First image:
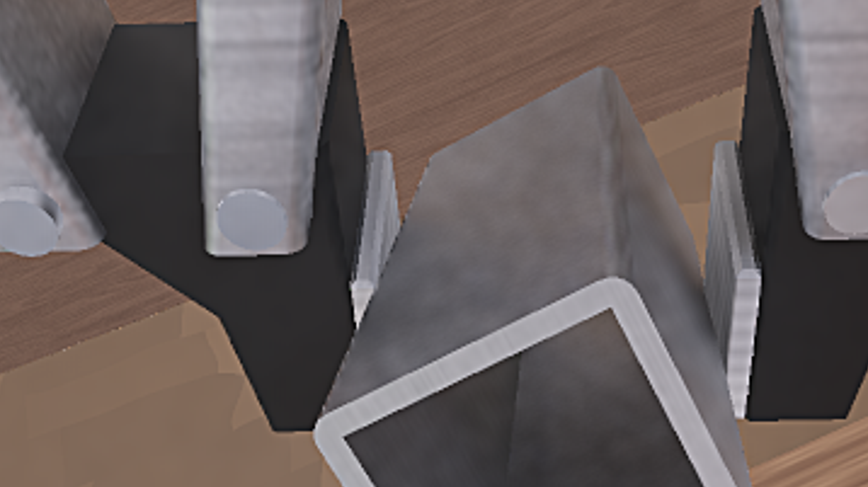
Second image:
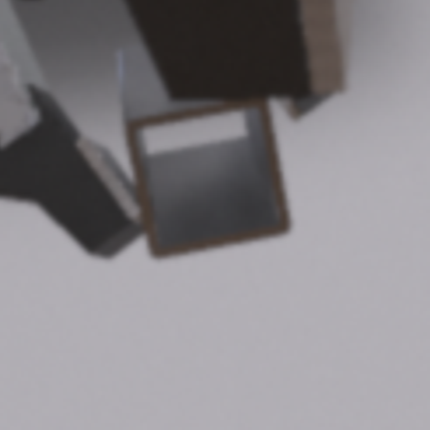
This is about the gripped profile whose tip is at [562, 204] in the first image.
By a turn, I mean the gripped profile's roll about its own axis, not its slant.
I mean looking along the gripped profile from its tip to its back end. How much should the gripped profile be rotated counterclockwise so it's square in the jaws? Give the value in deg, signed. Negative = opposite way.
26
